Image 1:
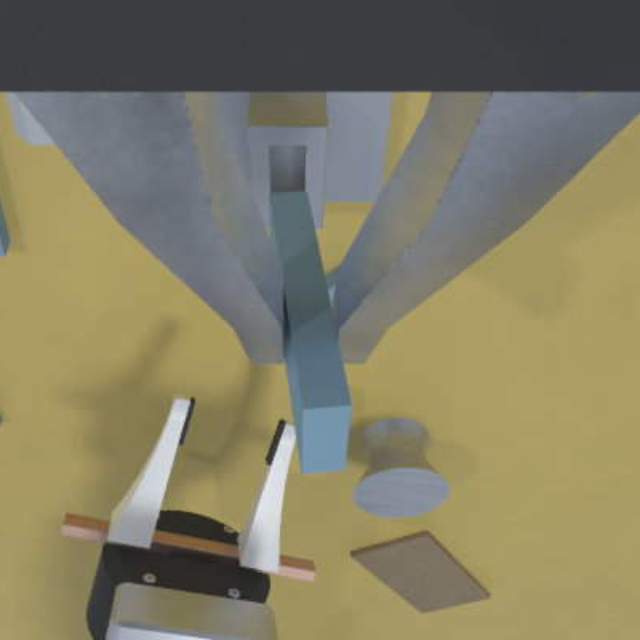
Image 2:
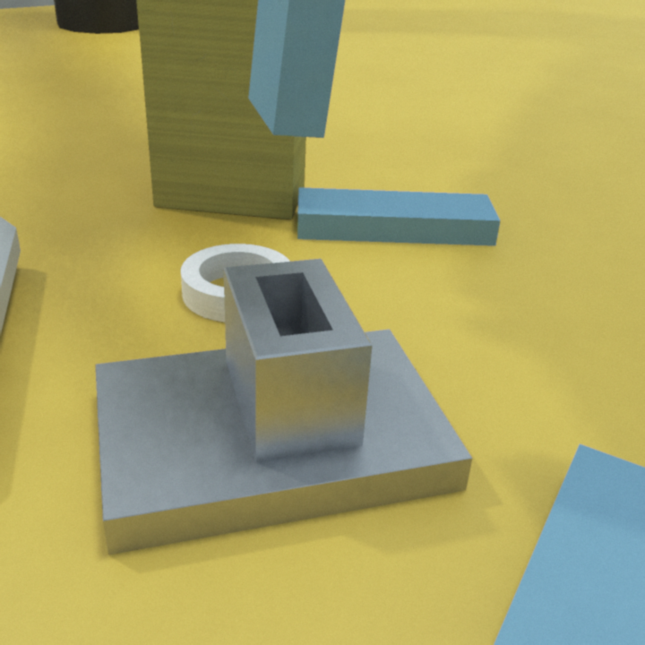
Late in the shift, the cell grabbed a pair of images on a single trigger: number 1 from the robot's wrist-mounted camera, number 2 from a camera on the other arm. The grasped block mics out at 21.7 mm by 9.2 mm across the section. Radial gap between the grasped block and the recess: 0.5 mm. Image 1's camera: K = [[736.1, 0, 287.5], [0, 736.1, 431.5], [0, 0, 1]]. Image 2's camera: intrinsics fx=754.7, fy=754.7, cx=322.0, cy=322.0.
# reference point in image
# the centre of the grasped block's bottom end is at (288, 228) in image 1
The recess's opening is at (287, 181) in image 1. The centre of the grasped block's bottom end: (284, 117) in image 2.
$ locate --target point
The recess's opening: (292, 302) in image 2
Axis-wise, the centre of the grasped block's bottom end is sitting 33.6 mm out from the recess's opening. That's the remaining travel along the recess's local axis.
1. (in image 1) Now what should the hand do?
Tilt the grasped block's rear end 6° left, pivoting on its tip. Move the grasped block 9.9 mm away from the camera. Then guide it straight in.
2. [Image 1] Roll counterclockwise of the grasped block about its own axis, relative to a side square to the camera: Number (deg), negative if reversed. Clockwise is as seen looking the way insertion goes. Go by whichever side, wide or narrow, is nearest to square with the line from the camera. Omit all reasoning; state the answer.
-8
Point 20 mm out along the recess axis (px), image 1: (287, 226)
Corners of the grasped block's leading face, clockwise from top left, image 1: (268, 192), (307, 190), (305, 261), (270, 264)
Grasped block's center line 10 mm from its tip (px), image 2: (291, 61)
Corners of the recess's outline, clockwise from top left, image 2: (255, 276), (302, 272), (333, 330), (280, 336)
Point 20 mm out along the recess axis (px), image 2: (294, 208)
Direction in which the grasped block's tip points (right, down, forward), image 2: [-0.15, 0.85, 0.50]
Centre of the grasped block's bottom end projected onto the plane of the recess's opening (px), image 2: (281, 278)
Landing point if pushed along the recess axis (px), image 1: (288, 150)
